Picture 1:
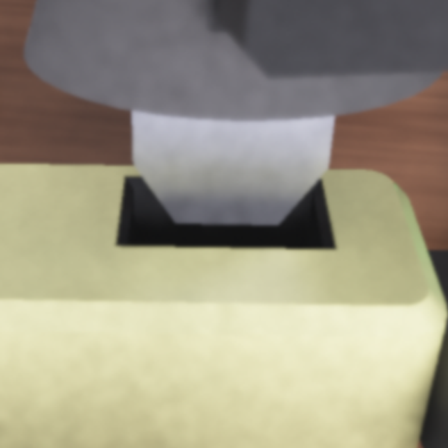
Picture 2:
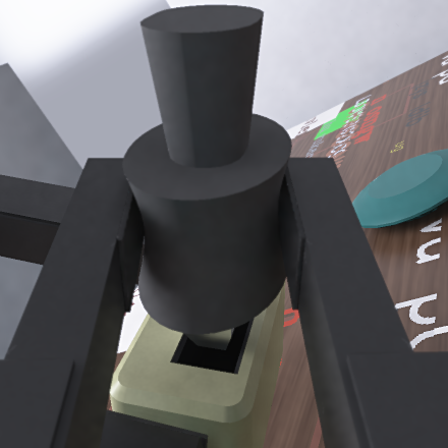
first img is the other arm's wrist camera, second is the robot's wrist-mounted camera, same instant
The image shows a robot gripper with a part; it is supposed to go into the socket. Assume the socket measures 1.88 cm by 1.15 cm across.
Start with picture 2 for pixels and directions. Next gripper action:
It's lined up and straight, so slide it straight in.

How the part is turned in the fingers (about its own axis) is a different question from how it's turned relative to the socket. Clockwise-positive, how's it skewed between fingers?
+16°

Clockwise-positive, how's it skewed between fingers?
+16°
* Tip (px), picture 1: (226, 208)
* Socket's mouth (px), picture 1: (224, 210)
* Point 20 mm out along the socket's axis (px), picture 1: (232, 12)
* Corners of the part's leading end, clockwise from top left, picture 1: (176, 192), (274, 193), (278, 224), (175, 223)
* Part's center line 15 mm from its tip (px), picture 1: (232, 65)
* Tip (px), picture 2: (218, 330)
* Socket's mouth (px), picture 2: (217, 330)
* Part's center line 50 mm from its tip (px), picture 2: (207, 100)
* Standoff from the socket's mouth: 0.2 mm
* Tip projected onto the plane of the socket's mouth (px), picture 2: (218, 331)
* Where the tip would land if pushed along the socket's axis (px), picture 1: (226, 209)
